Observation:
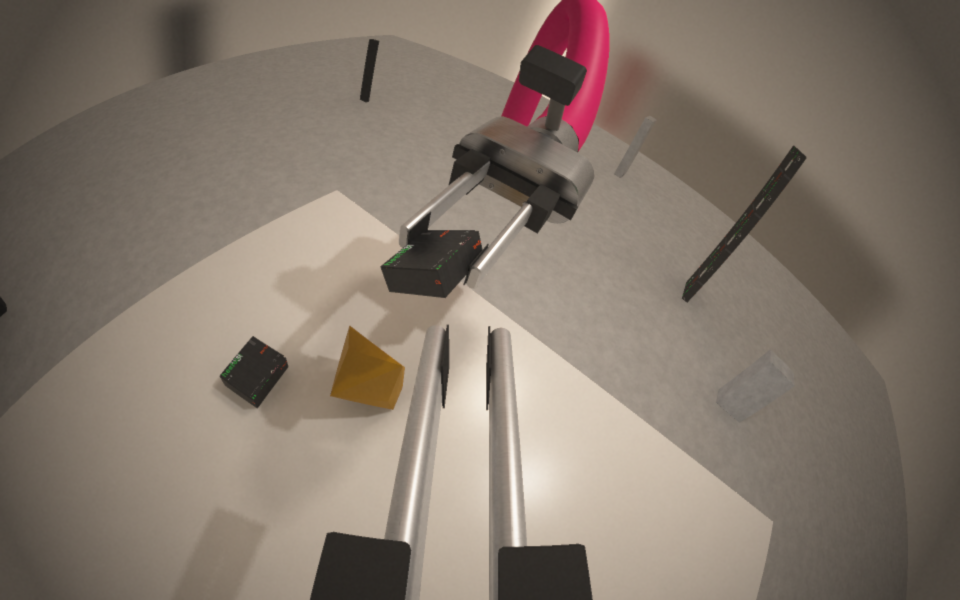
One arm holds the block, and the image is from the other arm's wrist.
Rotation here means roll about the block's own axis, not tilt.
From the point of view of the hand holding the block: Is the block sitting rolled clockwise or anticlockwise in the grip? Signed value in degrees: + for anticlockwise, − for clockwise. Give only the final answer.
-31.2
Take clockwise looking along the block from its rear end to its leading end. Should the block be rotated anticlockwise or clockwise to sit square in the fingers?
anticlockwise
